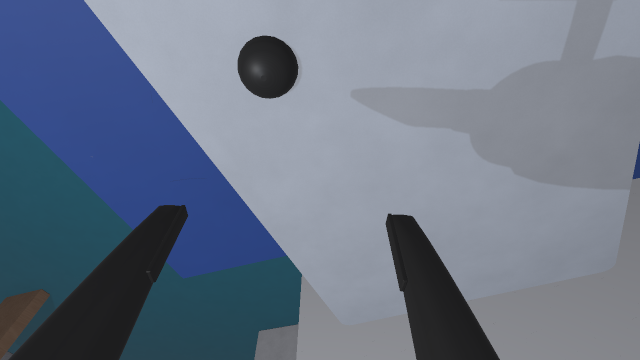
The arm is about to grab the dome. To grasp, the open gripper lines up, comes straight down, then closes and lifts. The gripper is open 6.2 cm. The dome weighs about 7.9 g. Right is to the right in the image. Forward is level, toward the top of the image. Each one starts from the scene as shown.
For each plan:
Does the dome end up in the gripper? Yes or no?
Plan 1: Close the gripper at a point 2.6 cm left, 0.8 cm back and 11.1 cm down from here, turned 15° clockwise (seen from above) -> No
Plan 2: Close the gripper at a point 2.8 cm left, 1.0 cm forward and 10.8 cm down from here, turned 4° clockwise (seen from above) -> No
